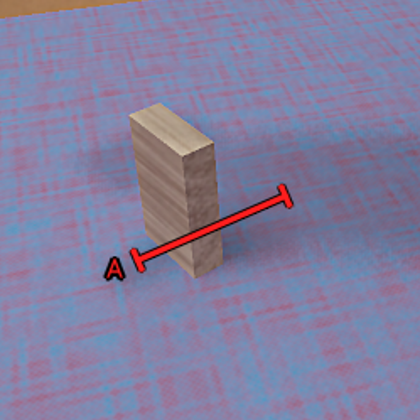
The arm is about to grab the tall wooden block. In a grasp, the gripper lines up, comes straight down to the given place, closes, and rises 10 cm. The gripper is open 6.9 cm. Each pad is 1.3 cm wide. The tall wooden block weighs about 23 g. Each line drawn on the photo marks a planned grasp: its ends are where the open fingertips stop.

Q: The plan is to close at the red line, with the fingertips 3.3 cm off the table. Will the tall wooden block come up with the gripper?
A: No
